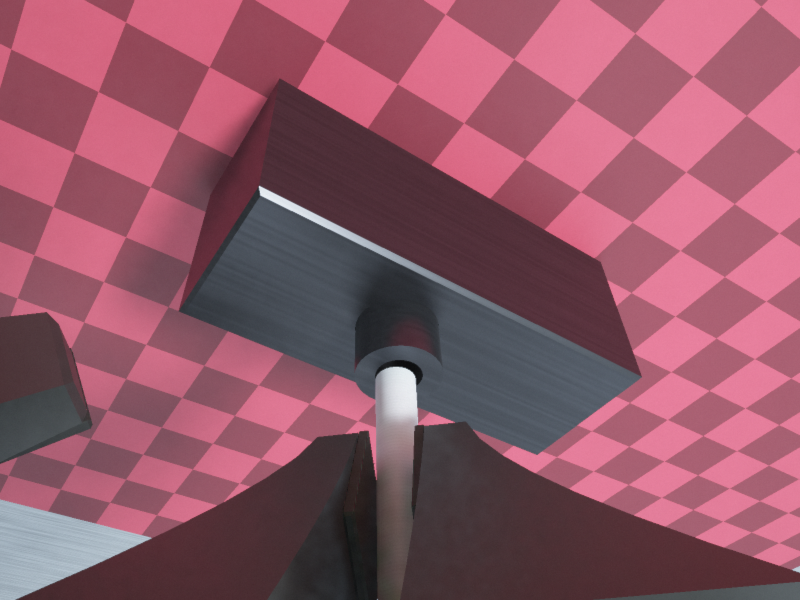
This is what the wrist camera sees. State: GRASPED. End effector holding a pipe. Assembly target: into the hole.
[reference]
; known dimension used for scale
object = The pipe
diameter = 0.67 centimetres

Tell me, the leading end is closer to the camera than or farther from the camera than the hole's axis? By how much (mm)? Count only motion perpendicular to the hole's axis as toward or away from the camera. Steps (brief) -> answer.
Leading end at (395, 380), hole at (398, 375)
Gap along the axis ≈ 0.9 mm
Pushed straight in, it lands at (395, 376)
Its miss has a component of 0.2 px farther from the camera
Scale that way ≈ 3.9 px/mm
Offset = 0.2 / 3.9 = 0.1 mm
Answer: farther, 0.1 mm
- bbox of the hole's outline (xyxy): [375, 360, 422, 391]
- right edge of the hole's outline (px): (422, 375)
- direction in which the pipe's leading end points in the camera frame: [-0.03, -0.69, 0.73]
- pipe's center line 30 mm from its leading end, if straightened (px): (401, 549)
